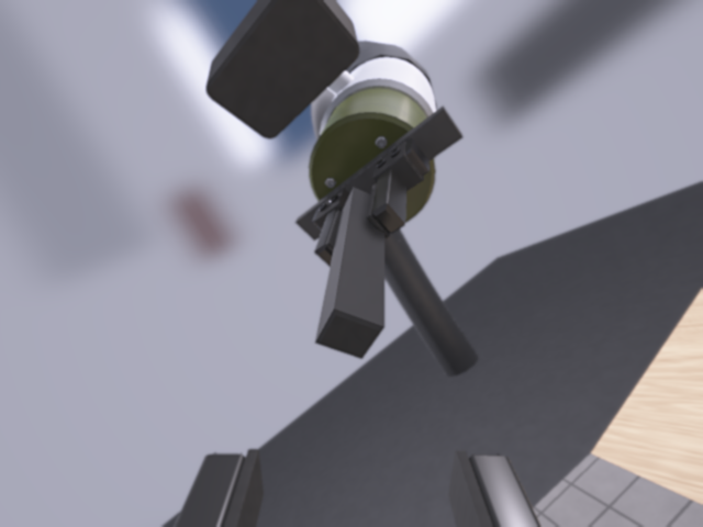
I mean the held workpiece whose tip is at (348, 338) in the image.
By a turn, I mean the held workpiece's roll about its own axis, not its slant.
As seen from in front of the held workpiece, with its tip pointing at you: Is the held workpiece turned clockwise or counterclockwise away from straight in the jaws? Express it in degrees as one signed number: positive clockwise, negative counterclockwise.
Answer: -26
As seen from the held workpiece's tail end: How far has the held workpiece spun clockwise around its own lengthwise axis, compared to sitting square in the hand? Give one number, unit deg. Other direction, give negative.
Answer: 26
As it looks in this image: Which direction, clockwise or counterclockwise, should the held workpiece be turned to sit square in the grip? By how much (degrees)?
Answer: 26° clockwise
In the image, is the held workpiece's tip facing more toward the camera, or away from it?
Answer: toward
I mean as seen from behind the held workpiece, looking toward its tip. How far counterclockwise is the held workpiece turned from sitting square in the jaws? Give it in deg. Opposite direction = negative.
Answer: -26
